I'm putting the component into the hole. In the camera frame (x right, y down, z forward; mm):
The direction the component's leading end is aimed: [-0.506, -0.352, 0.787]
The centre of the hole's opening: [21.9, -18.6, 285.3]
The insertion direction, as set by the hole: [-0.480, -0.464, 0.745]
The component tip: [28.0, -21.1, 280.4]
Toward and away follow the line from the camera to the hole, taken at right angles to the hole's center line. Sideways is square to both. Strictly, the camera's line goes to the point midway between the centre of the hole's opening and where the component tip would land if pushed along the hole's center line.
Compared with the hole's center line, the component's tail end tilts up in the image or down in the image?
up

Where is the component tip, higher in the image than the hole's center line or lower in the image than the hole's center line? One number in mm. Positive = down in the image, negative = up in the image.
-6

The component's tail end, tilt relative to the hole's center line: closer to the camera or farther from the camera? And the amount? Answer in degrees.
3 deg closer
